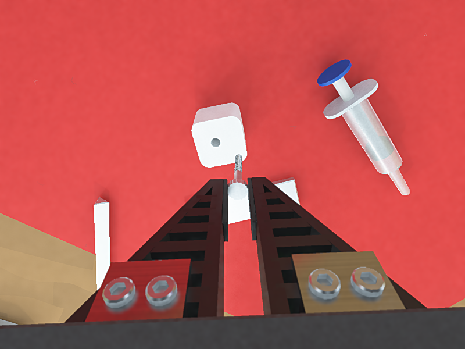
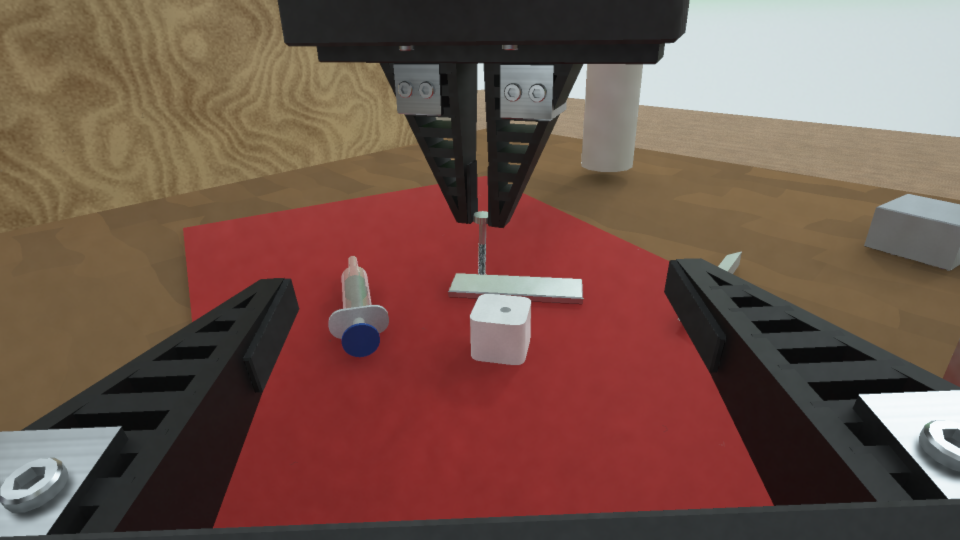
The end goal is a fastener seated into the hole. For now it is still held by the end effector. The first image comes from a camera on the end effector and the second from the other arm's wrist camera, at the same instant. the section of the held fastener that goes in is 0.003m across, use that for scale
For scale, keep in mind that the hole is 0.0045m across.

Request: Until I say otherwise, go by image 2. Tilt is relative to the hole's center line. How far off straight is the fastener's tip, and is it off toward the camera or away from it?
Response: 2°, away from the camera
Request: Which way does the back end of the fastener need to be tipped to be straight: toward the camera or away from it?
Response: The back end needs to be tipped away from the camera.
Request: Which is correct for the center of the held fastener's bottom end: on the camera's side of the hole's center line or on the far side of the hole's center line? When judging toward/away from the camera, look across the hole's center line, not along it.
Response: Far side
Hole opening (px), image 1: (215, 142)
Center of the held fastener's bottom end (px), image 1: (238, 157)
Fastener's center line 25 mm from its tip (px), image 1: (237, 190)
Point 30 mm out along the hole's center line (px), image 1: (212, 177)
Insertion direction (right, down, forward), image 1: [-0.01, -0.52, 0.85]
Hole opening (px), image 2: (505, 309)
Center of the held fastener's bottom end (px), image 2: (481, 273)
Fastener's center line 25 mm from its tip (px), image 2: (482, 215)
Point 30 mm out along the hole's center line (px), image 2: (505, 241)
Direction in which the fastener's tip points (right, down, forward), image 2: [-0.01, 0.89, 0.45]
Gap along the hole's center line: 14.6 mm
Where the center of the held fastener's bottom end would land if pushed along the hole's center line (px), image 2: (482, 305)
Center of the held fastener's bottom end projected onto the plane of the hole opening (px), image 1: (237, 141)
